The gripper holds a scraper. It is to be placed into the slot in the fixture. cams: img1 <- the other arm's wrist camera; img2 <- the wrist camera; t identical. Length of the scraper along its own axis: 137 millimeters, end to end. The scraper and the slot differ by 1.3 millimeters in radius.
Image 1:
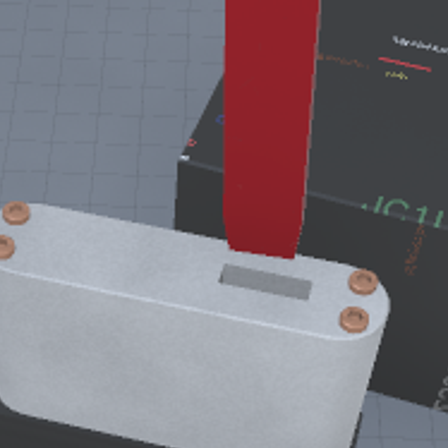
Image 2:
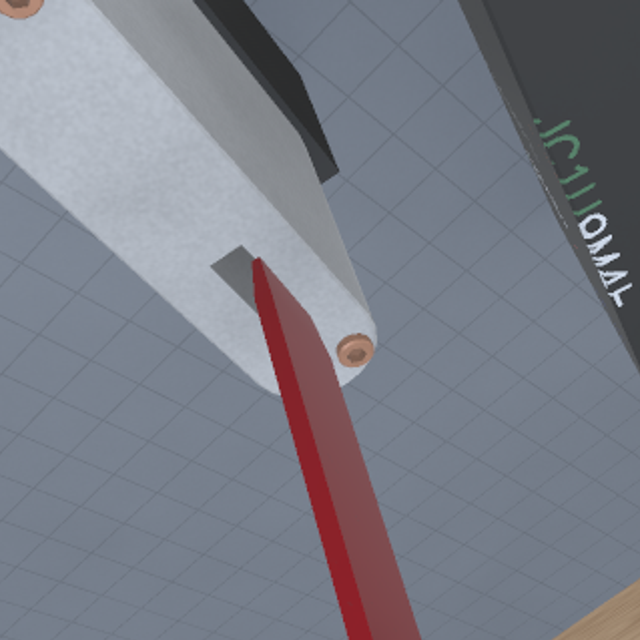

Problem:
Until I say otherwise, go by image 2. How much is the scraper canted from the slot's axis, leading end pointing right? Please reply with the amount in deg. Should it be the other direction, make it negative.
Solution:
1
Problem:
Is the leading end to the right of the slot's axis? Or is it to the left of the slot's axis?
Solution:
right
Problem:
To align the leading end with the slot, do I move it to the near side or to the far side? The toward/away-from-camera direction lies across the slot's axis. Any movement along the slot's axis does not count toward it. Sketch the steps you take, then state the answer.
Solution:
Image 2: leading end at (281, 289), slot at (262, 293)
Image 1: leading end at (261, 252), slot at (265, 282)
Let g be the gap along the axis, d the offset away from image 2's camera, and s the offset to the right in image 2
s ≈ 2.4 mm
In image 2 it looks 0.2 mm out along the axis: 0.67 g + 0.74 d - 0.01 s = 0.2
In image 1 it looks 4.9 mm out along the axis: 0.7 g - 0.31 d + 0.64 s = 4.9
Solving: g = 3.5 mm, d = -2.9 mm
Answer: far side
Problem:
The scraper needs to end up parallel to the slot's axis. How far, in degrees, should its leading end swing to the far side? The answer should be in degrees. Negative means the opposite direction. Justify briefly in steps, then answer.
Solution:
If it were straight, the scraper would be seen about 43° from end-on
It's seen about 38° from end-on
Its rear end leans 43 - 38 = 5° to the near side, so its leading end points to the far side
Answer: -5
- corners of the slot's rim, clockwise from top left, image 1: (224, 263), (313, 281), (307, 301), (218, 282)
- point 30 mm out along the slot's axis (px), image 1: (287, 143)
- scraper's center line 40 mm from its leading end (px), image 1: (270, 48)
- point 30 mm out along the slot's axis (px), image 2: (319, 468)
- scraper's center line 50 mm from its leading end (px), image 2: (374, 597)
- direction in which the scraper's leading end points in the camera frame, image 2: [-0.25, -0.76, 0.60]
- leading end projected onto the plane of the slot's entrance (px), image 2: (275, 271)
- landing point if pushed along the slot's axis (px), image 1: (259, 267)
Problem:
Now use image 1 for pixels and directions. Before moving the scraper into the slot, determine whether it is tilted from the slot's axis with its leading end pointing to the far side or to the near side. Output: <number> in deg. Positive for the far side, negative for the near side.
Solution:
-1
